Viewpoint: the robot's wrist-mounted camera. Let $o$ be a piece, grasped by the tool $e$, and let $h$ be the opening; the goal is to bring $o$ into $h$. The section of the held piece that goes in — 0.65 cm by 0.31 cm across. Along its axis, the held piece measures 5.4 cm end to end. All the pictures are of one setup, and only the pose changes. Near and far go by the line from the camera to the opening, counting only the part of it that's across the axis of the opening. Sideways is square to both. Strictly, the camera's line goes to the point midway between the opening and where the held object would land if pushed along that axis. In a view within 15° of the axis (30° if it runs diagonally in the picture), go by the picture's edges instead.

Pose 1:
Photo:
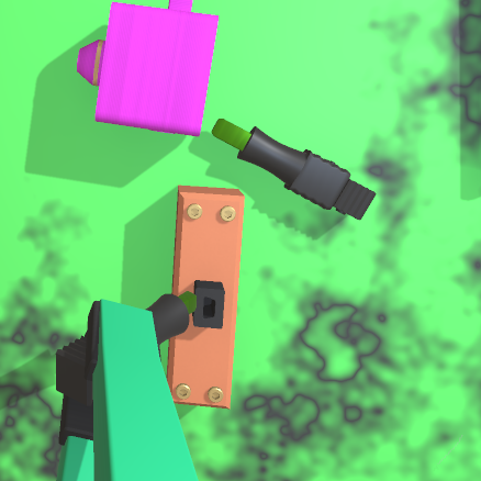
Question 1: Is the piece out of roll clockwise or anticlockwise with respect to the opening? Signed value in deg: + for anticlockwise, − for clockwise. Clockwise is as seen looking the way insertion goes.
0
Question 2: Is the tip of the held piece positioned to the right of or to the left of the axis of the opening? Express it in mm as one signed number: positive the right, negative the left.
-4.3
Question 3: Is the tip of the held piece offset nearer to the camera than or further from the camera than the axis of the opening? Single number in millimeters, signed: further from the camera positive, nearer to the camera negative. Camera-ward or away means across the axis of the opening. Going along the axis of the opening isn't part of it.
-3.6

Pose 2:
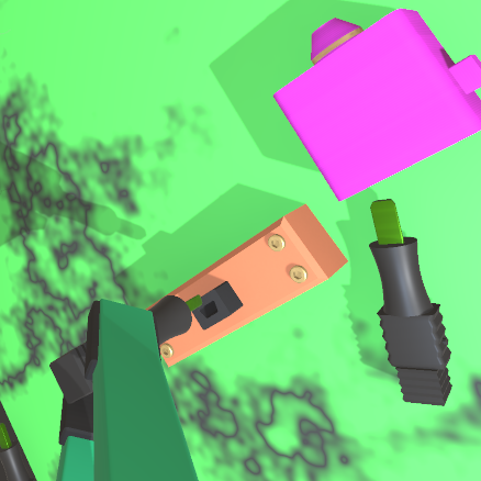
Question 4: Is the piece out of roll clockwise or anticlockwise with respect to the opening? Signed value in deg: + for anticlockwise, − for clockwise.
-2
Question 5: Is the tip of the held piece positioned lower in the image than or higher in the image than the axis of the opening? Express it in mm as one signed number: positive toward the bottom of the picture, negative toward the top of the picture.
-4.0
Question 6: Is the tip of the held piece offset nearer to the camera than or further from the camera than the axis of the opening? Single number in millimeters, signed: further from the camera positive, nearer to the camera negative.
+0.1

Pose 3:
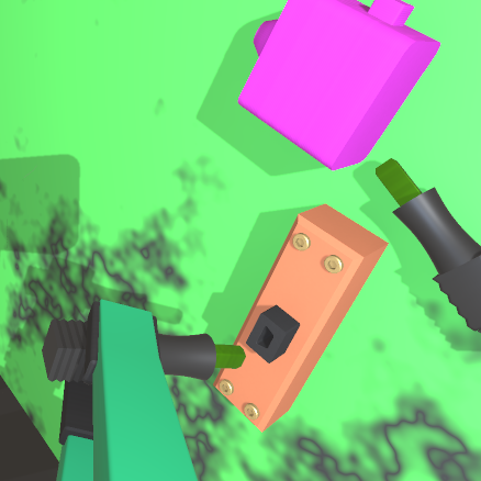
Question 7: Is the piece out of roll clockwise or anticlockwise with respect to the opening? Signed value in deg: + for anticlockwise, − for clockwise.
+4
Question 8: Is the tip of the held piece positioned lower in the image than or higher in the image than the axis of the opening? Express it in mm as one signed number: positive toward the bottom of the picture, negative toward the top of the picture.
+1.1
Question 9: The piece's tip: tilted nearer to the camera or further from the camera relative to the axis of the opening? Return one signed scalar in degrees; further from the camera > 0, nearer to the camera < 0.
-9
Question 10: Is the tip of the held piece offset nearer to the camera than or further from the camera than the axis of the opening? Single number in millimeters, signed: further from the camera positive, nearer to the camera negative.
+1.9

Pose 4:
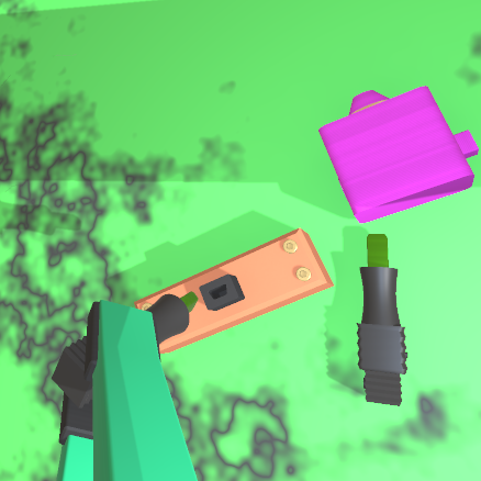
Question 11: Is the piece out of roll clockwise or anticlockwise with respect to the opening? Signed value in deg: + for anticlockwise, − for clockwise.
+29
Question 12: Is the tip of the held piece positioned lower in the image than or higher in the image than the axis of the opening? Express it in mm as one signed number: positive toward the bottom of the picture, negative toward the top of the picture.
+3.9
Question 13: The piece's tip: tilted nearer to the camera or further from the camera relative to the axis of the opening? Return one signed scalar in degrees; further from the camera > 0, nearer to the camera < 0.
-10
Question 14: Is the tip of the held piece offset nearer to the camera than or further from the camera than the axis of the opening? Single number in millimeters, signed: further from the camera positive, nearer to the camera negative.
-2.6

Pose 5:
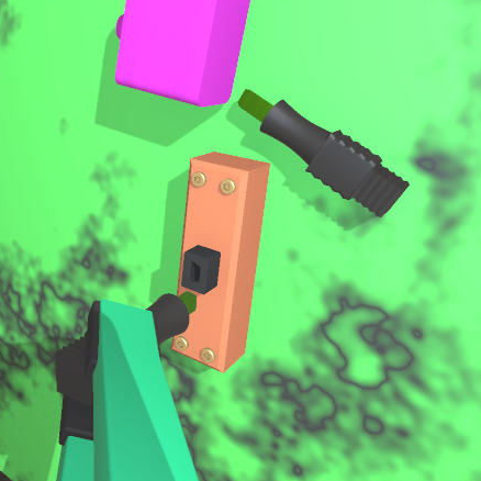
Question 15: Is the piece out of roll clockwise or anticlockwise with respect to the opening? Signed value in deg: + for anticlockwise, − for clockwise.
+7
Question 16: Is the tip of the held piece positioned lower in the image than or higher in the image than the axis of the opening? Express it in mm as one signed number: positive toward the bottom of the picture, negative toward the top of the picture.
+6.7
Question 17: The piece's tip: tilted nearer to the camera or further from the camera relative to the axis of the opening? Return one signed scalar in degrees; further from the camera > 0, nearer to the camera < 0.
0
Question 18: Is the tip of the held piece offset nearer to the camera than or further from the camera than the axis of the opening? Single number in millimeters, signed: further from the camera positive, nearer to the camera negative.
0.0

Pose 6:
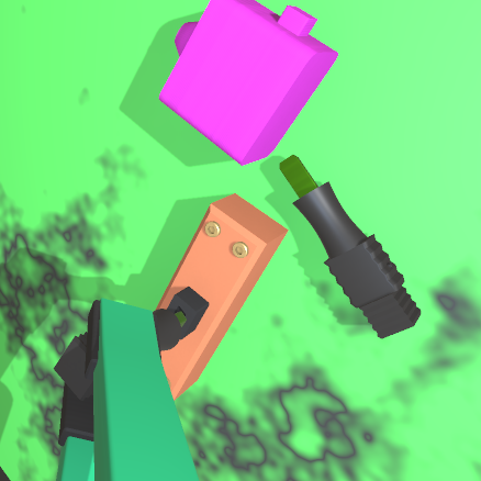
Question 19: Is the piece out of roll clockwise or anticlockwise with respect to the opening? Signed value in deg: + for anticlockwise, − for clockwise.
-3
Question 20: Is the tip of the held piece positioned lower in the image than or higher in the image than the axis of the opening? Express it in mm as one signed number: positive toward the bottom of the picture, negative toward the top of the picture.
+1.4
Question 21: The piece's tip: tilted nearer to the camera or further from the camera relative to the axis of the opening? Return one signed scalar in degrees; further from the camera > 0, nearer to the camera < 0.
+11
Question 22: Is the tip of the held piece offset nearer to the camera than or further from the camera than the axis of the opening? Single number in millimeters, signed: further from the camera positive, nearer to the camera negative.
-0.5

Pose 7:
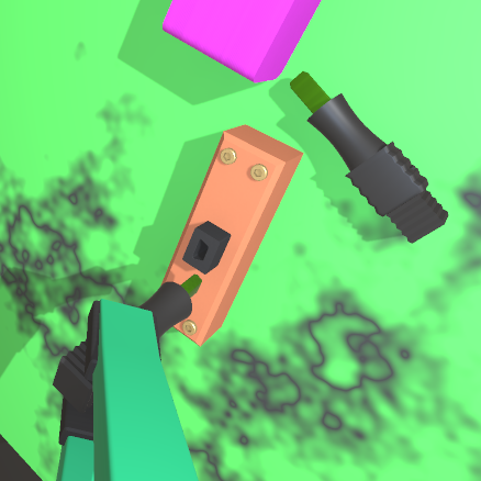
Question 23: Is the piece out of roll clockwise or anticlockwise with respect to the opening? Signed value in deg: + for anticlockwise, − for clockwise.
-4
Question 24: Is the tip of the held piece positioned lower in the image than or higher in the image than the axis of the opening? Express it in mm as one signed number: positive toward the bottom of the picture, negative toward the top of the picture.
+6.9
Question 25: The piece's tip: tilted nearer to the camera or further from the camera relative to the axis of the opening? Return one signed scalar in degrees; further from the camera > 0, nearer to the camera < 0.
-9
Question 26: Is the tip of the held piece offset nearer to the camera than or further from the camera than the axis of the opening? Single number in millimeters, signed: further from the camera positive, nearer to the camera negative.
+5.1

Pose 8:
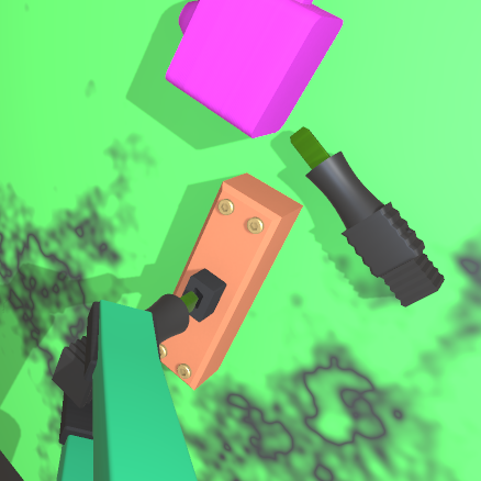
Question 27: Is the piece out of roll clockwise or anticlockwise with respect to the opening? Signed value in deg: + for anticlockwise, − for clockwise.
0
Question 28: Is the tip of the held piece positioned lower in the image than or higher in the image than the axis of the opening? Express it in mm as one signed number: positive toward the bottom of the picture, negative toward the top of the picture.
0.0
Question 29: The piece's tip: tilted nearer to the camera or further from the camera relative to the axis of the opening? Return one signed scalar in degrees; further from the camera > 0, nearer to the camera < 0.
0
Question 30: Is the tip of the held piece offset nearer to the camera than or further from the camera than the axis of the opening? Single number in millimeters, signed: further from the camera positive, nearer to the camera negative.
0.0
